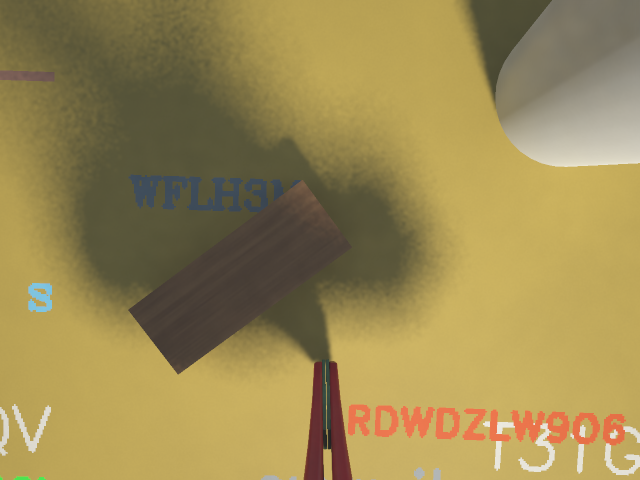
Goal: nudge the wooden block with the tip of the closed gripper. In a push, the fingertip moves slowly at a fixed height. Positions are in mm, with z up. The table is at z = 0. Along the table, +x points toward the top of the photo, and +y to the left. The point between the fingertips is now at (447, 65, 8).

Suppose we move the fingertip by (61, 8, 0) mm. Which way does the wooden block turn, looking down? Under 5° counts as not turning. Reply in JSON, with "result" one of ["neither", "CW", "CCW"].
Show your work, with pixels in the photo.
The push goes from (325, 370) to (302, 198).
In the photo, it goes mostly up.
The center of mass is at (245, 274).
The push's line passes right of the center of mass.
Pushing up, right of the center of mass, turns it counterclockwise.
Answer: {"result": "CCW"}
